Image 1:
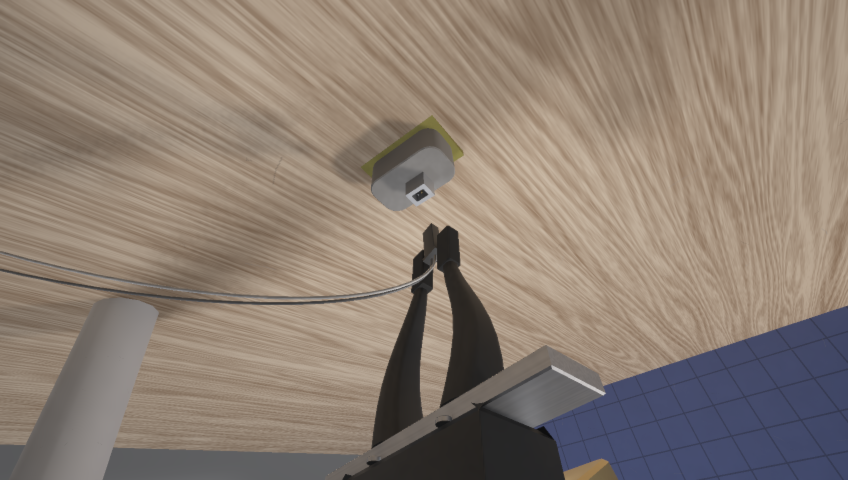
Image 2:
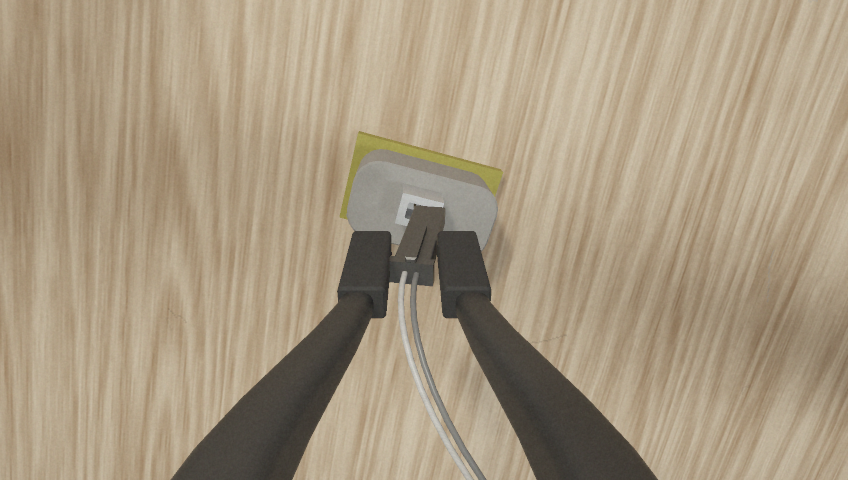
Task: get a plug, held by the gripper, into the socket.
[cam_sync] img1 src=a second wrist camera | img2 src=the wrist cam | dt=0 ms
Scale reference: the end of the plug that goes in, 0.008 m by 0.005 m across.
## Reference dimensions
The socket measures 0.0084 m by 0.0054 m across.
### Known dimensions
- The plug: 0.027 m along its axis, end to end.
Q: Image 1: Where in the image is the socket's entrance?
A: [420, 195]
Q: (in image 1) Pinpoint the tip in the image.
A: [430, 230]
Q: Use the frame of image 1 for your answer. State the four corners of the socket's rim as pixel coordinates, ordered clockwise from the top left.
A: [411, 196], [423, 188], [428, 194], [417, 201]
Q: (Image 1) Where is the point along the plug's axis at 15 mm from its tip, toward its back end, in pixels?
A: [432, 244]
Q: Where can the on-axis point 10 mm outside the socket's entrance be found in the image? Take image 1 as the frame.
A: [420, 206]
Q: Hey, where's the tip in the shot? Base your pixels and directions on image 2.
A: [430, 214]
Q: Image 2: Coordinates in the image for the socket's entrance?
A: [419, 213]
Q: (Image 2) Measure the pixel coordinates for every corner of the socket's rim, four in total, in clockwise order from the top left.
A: [408, 202], [434, 208], [429, 224], [404, 218]
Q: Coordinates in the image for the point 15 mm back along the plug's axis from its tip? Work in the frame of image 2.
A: [420, 244]
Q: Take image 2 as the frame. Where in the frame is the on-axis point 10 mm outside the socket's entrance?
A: [420, 224]
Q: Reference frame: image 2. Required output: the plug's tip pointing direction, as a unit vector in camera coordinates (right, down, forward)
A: [0.18, -0.51, 0.84]
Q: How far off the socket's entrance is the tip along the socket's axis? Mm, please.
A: 23 mm
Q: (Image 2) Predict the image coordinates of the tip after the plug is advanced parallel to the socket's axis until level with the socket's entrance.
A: [425, 190]
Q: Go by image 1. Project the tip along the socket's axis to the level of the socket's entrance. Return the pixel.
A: [428, 203]
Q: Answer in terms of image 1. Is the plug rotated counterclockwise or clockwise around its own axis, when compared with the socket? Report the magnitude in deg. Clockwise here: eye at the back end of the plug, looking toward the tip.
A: 15.3 degrees counterclockwise
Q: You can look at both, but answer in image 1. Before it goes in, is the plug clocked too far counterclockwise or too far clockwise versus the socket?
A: counterclockwise
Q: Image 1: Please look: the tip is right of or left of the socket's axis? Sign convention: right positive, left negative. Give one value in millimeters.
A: 4
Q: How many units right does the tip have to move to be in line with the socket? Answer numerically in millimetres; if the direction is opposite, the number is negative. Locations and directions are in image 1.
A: -4
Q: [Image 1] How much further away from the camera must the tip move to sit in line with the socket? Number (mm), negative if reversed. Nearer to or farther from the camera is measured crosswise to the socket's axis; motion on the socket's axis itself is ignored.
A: -6
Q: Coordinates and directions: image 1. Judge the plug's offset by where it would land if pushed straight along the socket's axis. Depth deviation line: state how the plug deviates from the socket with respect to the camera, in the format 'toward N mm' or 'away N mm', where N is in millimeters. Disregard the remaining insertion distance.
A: away 6 mm
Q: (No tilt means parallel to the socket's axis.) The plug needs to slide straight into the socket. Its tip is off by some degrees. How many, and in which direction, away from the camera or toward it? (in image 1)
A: 15.0 degrees, away from the camera.
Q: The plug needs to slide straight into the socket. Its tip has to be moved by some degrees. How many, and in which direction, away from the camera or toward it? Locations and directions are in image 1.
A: 15.0 degrees, toward the camera.
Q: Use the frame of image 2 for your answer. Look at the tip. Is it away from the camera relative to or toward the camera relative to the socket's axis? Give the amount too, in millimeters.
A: 7 mm toward
